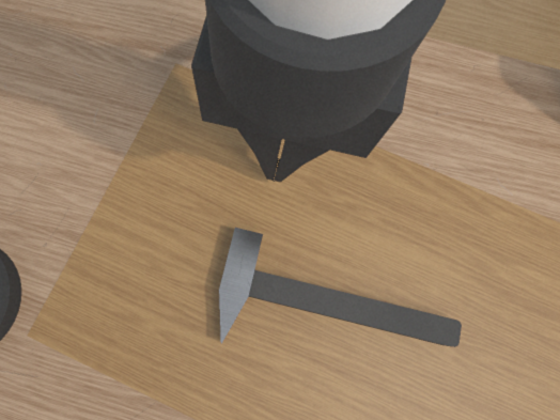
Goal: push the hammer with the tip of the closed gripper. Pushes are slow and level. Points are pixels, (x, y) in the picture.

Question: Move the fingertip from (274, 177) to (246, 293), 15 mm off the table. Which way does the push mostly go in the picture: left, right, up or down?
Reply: down

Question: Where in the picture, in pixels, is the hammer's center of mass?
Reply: (250, 279)

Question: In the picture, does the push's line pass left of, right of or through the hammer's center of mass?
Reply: Through it

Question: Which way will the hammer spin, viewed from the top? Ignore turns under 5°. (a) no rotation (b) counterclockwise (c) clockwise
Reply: a
